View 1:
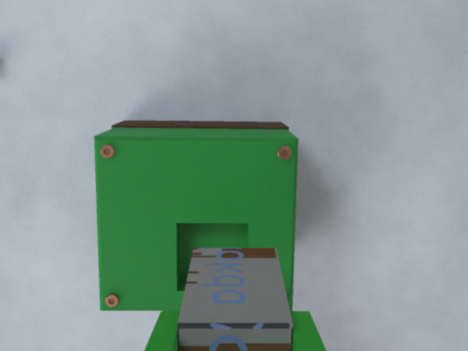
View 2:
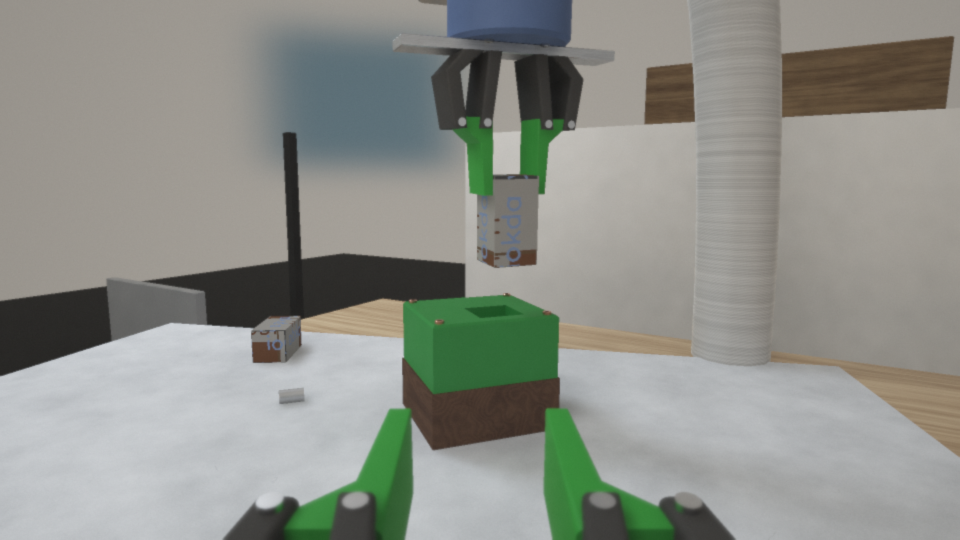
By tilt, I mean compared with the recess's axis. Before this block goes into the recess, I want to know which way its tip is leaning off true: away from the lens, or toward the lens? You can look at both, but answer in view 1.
Toward the lens
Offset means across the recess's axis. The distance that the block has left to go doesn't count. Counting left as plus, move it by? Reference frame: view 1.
8.3 mm
